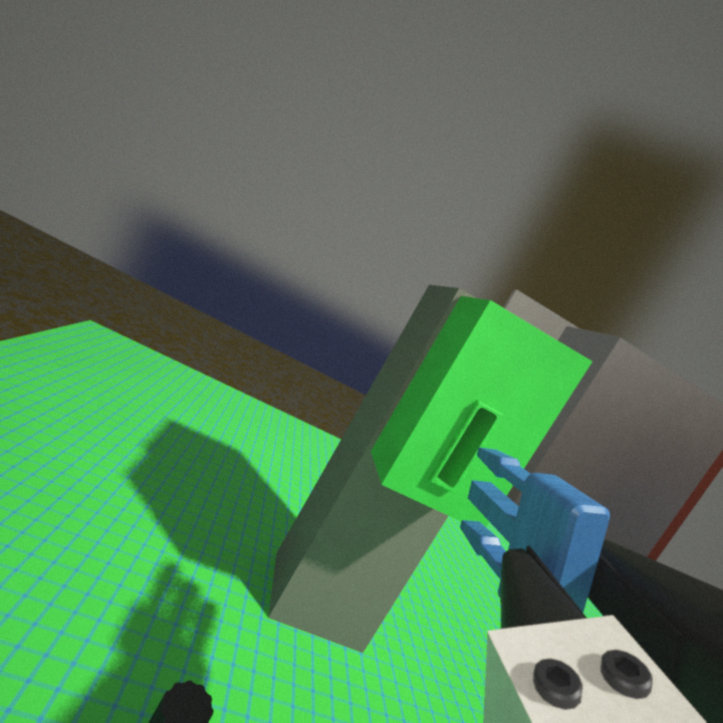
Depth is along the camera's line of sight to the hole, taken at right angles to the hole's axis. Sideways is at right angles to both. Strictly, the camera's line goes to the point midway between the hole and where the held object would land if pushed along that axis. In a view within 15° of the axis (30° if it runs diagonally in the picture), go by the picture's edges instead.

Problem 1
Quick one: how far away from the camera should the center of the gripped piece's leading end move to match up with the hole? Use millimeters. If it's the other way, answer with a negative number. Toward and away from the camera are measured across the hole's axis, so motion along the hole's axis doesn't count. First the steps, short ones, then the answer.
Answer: Leading end at (478, 489), hole at (466, 448)
Gap along the axis ≈ 18.7 mm
Pushed straight in, it lands at (457, 462)
Its miss has a component of 5.5 px away from the camera
Scale that way ≈ 2.61 px/mm
Offset = 5.5 / 2.61 = 2.1 mm
Answer: -2.1

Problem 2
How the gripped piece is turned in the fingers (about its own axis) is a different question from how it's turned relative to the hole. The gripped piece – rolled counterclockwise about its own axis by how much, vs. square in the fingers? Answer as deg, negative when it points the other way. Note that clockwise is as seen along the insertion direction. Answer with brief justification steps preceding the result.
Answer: Across its leading end, its midline runs from (469, 529) to (488, 448)
Square in the fingers, that would run from (477, 529) to (479, 448)
So it's rolled about 13° clockwise
Answer: -13

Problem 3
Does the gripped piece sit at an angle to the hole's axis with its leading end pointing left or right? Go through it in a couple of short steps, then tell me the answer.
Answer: Leading end at (478, 489)
30 mm back along its center line: (537, 546)
If it were straight, that would be at (527, 553)
The difference has a component of 12.1 px right
At about 4.29 px/mm, that's 12.1 / 4.29 = 2.8 mm
Its tail end leans asin(2.8 / 30) = 5° that way, so its leading end points left
Answer: left

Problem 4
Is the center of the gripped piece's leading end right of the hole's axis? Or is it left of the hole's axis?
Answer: left

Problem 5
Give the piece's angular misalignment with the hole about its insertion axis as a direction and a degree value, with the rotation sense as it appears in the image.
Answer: anticlockwise 18 deg

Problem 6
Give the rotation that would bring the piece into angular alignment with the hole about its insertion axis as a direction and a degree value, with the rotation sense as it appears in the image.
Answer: clockwise 18 deg

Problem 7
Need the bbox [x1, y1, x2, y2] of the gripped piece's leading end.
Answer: [459, 447, 497, 530]

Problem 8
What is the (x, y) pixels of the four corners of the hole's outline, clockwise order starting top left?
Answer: (480, 406), (498, 416), (453, 489), (434, 480)

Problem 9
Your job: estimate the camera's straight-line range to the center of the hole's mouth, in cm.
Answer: 15.3 cm

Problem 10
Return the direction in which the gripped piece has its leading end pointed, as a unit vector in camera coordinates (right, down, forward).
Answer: [-0.19, -0.15, 0.97]

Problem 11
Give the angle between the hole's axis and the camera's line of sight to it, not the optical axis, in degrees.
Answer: 31
